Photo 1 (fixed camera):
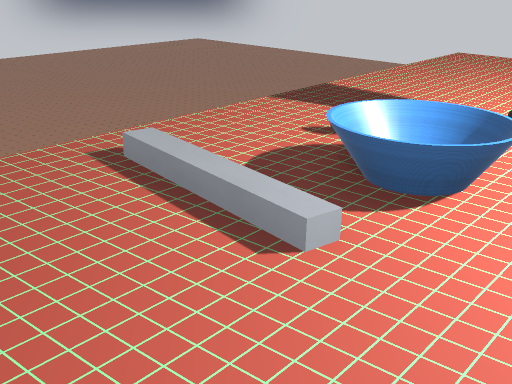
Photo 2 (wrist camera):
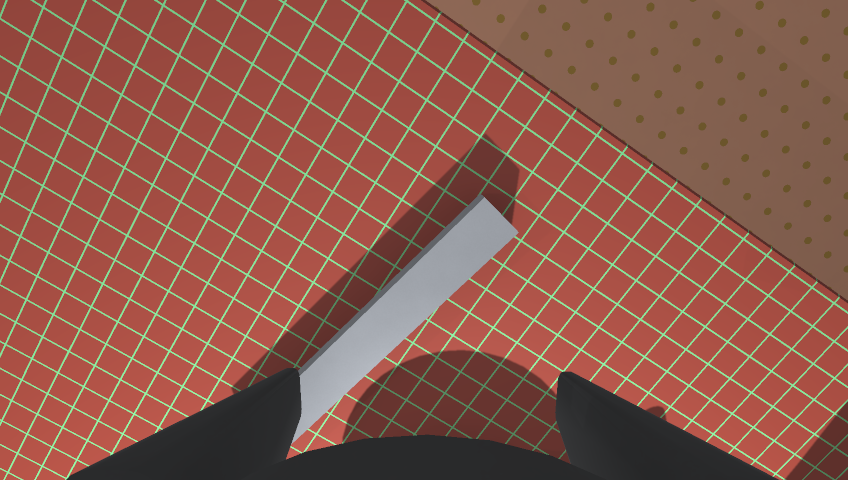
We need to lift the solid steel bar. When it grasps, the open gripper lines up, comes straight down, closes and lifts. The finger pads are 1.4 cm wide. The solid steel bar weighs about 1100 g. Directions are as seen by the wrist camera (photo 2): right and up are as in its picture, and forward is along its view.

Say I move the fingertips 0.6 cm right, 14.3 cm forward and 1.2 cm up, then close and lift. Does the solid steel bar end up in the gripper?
No.
